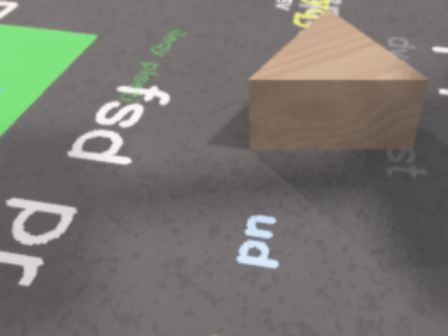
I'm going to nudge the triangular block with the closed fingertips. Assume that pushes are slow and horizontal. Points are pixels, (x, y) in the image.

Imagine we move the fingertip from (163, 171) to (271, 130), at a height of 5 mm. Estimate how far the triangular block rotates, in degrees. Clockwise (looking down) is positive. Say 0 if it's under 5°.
0
